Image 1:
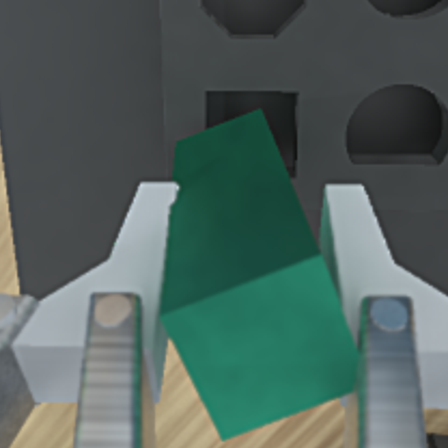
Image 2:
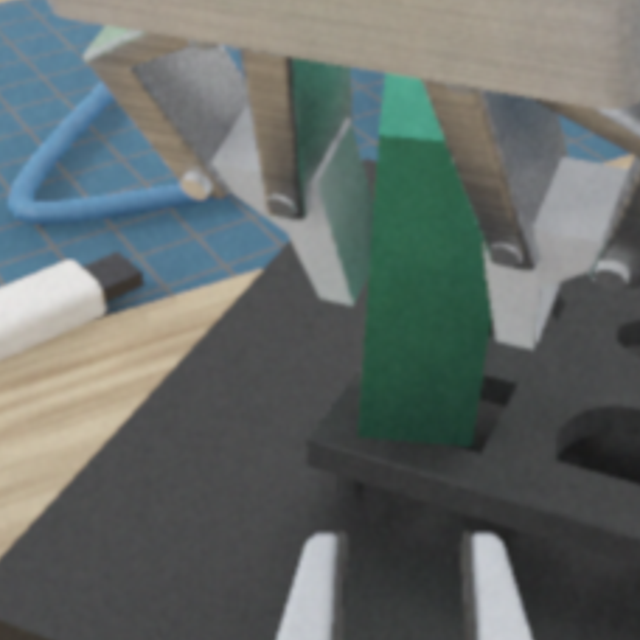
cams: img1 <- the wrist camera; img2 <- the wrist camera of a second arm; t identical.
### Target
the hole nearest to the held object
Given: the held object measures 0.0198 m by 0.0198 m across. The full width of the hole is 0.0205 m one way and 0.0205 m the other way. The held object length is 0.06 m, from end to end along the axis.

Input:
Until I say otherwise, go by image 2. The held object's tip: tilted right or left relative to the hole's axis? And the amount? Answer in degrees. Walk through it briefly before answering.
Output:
Tip at (416, 402)
50 mm back along its center line: (443, 164)
If it were straight, that would be at (416, 158)
The difference has a component of 27.1 px right
At about 6.51 px/mm, that's 27.1 / 6.51 = 4.2 mm
Its tail end leans asin(4.2 / 50) = 5° that way, so its tip points left
So: left, 5 degrees

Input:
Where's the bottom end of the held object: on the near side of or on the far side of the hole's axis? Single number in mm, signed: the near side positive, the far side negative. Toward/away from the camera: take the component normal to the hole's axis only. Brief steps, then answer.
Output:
Image 2: tip at (416, 402), hole at (447, 403)
Image 1: tip at (234, 164), hole at (251, 135)
Let g be the gap along the axis, d the offset away from image 2's camera, and s the offset to the right in image 2
s ≈ -5.6 mm
In image 2 it looks 0.0 mm out along the axis: 0.75 g + 0.66 d + 0.01 s = 0.0
In image 1 it looks 6.3 mm out along the axis: 0.33 g - 0.89 d - 0.32 s = 6.3
Solving: g = 3.4 mm, d = -3.8 mm
So: 3.8

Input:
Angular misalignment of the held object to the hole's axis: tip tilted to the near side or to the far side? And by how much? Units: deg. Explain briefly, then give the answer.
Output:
Tip at (416, 402)
50 mm back along its center line: (443, 164)
If it were straight, that would be at (416, 158)
The difference has a component of 4.6 px to the near side
At about 3.25 px/mm, that's 4.6 / 3.25 = 1.4 mm
Its tail end leans asin(1.4 / 50) = 2° that way, so its tip points to the far side
So: far side, 2 degrees

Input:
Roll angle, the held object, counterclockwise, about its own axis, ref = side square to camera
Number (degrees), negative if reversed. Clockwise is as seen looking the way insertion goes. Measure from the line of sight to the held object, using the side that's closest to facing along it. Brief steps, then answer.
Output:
Across its tip, its midline runs from (361, 397) to (471, 407)
Square to the camera, that would run from (361, 396) to (471, 408)
So it's rolled about 2° counterclockwise
So: 2

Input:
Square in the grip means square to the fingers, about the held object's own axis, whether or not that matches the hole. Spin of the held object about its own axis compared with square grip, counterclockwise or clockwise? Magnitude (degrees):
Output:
counterclockwise, 21 degrees

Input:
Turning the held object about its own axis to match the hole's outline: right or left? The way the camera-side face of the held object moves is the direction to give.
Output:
left

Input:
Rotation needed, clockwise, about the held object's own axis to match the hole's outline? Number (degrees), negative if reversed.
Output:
21
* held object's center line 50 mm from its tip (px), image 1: (260, 302)
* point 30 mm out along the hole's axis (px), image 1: (253, 192)
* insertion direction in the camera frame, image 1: [0.00, -0.29, 0.96]
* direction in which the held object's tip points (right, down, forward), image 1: [-0.08, -0.29, 0.95]
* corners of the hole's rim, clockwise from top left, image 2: (417, 356), (518, 383), (480, 454), (373, 423)
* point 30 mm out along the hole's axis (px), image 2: (450, 268)
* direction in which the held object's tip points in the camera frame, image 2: [-0.08, 0.78, 0.62]
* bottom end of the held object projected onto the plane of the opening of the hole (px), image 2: (416, 416)
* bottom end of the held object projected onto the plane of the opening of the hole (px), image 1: (234, 159)

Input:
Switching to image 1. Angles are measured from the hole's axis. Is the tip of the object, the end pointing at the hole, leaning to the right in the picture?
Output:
No

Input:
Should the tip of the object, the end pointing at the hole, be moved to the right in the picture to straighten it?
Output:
Yes
